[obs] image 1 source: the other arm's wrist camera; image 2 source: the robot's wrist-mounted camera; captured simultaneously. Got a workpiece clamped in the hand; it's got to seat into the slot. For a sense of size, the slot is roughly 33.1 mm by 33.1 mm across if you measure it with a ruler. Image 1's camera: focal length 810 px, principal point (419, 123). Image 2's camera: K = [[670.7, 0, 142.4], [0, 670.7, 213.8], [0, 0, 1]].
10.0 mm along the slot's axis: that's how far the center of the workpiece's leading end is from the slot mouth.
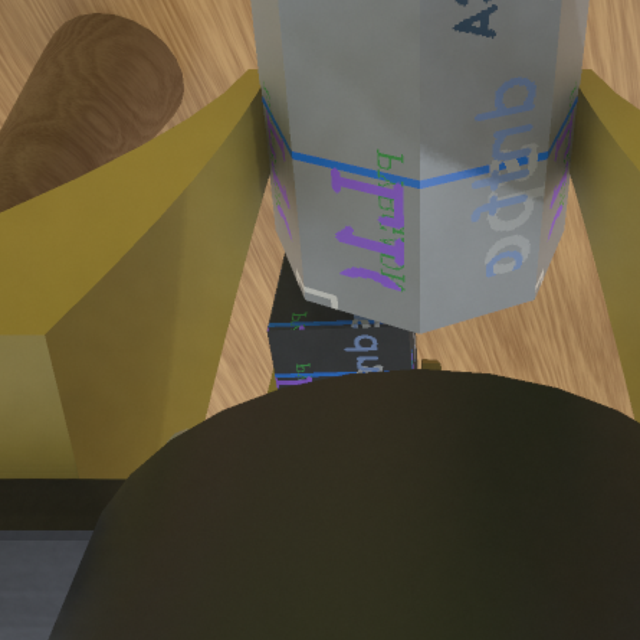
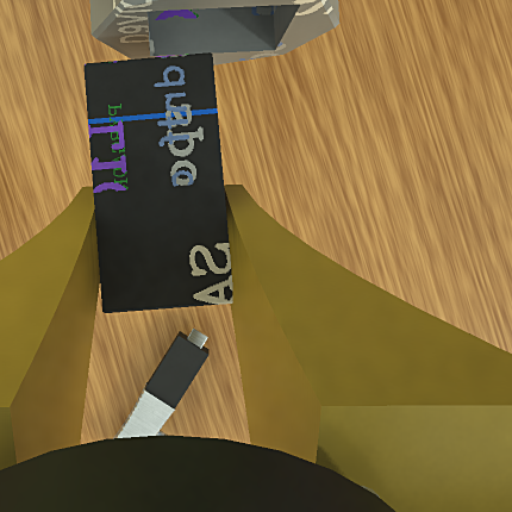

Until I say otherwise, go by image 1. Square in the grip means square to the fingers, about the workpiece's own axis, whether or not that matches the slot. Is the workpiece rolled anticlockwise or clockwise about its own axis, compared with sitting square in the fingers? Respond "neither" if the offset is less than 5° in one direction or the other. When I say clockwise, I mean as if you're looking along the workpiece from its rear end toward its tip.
neither

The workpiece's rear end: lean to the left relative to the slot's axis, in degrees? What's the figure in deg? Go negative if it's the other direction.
-2

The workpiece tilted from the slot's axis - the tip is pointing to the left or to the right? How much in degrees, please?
Left, 2°

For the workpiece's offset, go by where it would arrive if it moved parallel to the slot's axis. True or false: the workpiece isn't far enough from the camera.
True

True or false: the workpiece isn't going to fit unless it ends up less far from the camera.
False

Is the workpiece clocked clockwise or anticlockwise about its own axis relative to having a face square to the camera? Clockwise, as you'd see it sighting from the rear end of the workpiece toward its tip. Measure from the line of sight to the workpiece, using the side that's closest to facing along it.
Anticlockwise

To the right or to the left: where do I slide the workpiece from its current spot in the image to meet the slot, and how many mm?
To the right, 16.9 mm

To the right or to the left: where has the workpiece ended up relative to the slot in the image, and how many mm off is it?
To the left, 16.9 mm
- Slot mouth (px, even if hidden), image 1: (422, 235)
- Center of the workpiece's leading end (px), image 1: (343, 279)
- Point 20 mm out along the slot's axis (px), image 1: (422, 308)
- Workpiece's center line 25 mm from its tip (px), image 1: (353, 365)
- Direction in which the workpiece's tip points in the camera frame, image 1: [-0.04, -0.87, -0.50]
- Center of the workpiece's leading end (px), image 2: (149, 74)
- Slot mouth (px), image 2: (217, 32)
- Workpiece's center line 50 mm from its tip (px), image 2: (166, 285)
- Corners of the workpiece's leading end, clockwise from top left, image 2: (85, 63), (210, 52), (202, 83), (97, 92)
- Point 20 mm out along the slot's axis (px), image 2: (221, 115)
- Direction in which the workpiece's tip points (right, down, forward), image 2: [-0.08, -1.00, 0.06]
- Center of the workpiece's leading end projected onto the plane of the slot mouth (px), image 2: (147, 33)
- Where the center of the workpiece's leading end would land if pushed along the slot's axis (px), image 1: (340, 241)
